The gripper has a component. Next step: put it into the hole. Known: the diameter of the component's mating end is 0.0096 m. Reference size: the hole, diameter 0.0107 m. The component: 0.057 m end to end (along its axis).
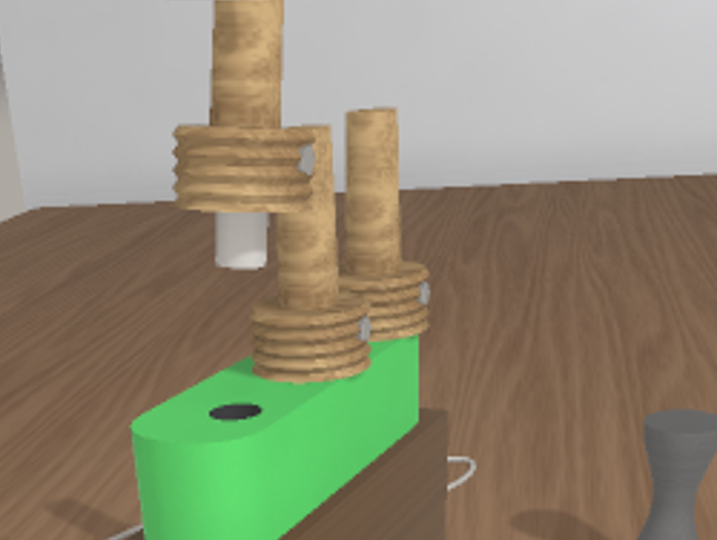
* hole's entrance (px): (235, 411)
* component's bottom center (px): (240, 265)
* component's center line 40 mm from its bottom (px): (248, 22)
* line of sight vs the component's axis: 83°
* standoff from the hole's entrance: 26.2 mm
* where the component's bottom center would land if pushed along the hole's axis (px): (250, 400)
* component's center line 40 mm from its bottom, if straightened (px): (224, 22)
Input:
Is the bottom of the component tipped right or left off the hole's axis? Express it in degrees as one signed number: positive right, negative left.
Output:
-6
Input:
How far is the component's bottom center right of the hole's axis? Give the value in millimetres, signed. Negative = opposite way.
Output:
3.1
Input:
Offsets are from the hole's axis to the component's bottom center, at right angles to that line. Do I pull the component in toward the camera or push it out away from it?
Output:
Pull it in toward the camera, 7.1 mm.
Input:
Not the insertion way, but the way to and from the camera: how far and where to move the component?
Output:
7.1 mm closer to the camera
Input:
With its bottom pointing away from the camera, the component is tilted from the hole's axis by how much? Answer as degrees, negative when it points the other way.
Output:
-3
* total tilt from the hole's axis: 7°
